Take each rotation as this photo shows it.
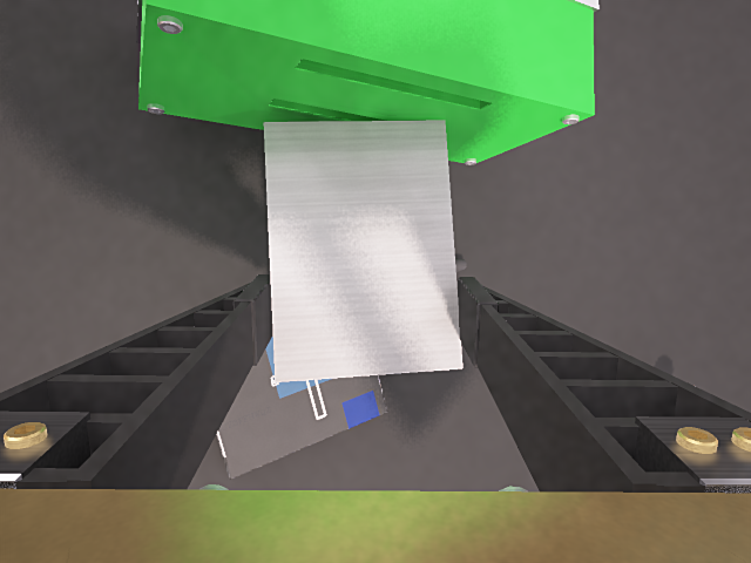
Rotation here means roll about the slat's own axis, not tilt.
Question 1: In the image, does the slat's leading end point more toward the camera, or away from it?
Away

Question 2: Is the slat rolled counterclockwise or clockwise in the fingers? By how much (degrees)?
Clockwise, 6°
